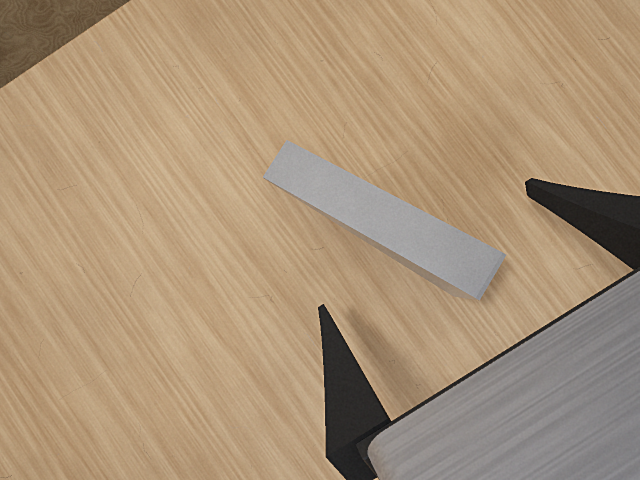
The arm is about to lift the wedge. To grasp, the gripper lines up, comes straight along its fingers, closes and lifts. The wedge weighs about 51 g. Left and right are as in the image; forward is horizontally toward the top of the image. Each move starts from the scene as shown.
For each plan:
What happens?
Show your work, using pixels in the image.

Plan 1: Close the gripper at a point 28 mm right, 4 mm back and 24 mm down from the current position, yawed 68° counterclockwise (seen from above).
Open fingertips: [454, 157] and [490, 365]
Their height above the table: 8 mm
Way in: clear.
The fingers overlap it by 13 mm from their tips.
They meet a corner or a slope.
That's too steep for friction to hold.
Answer: It slips out as the fingers close.

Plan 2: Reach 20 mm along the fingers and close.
Open fingertips: [312, 283] and [497, 172]
Their height above the table: 17 mm
Way in: clear.
The fingers overlap it by 26 mm from their tips.
Width at the pads: 38 mm
Once gripped, the pads press on it head-on.
Weight: about 51 g
Center of mass: [400, 232]
The pads can hold that.
Answer: It's held firmly, and lifts cleanly.

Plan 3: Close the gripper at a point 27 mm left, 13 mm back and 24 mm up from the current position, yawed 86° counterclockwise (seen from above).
Open fingertips: [313, 160] and [438, 399]
Their height above the table: 56 mm
Way in: clear.
Between the pads: nothing. They close 32 mm to the side of it.
Answer: The fingers miss it, and close on air.

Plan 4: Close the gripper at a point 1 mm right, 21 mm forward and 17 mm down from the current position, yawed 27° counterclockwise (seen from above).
Open fingertips: [362, 299] and [474, 118]
Their height above the table: 15 mm
Way in: clear.
The fingers overlap it by 26 mm from their tips.
Width at the pads: 23 mm
Once gripped, the pads press on it head-on.
Weight: about 51 g
Center of mass: [400, 232]
The pads can hold that.
Answer: It's held firmly, and lifts cleanly.

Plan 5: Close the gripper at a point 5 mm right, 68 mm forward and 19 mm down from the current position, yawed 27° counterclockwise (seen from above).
Open fingertips: [369, 203] and [478, 30]
Their height above the table: 13 mm
Way in: a finger hits the wedge at [398, 216].
Answer: A finger hits the wedge on the way in.

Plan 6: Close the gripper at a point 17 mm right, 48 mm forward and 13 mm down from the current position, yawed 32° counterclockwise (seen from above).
Open fingertips: [406, 247] and [501, 58]
Their height above the table: 19 mm
Way in: a finger hits the wedge at [441, 268].
Answer: A finger hits the wedge on the way in.

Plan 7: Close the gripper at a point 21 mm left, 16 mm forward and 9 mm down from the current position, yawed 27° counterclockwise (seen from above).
Open fingertips: [317, 309] and [434, 122]
Their height above the table: 23 mm
Way in: clear.
The fingers overlap it by 4 mm from their tips.
Width at the pads: 22 mm
Once gripped, the pads press on it head-on.
Weight: about 51 g
Center of mass: [400, 232]
The pads can hold that.
Answer: It's held firmly, and lifts cleanly.

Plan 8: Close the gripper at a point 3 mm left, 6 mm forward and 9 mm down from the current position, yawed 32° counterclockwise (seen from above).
Open fingertips: [365, 338] and [463, 139]
Their height above the table: 23 mm
Way in: clear.
The fingers overlap it by 16 mm from their tips.
Width at the pads: 24 mm
Once gripped, the pads press on it head-on.
Weight: about 51 g
Center of mass: [400, 232]
The pads can hold that.
Answer: It's held firmly, and lifts cleanly.
